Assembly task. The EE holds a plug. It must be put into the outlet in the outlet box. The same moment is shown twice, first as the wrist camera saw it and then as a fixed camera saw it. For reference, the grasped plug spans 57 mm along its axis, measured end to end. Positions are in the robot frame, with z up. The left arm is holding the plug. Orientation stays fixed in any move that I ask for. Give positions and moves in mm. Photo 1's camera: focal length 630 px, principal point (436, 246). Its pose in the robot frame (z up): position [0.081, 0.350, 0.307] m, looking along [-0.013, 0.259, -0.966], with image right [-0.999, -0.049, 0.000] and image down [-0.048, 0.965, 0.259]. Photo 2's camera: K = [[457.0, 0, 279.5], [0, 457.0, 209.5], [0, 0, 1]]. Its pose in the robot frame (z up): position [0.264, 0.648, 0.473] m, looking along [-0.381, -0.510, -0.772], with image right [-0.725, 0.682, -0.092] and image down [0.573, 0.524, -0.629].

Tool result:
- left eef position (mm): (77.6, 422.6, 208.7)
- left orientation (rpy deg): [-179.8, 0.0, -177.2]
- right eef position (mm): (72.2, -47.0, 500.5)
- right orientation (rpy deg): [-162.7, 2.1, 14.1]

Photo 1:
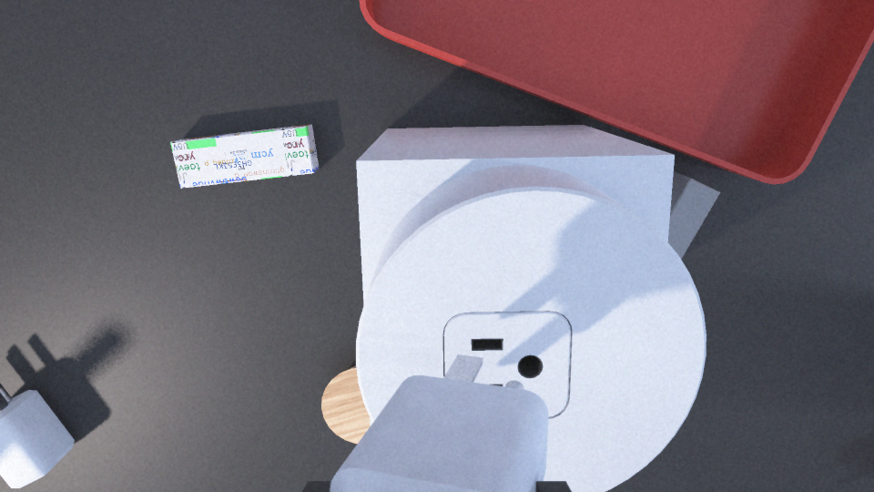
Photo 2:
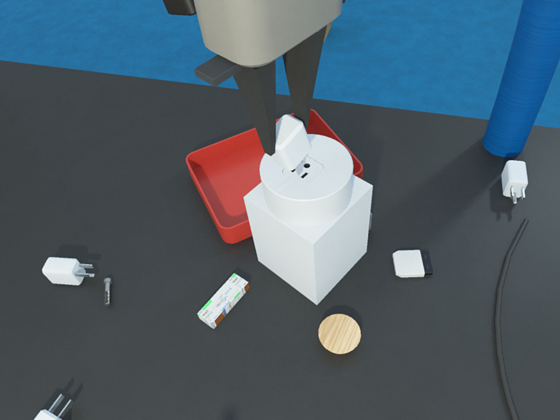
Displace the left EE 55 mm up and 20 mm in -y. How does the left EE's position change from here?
(0.0, -20.0, 55.0)
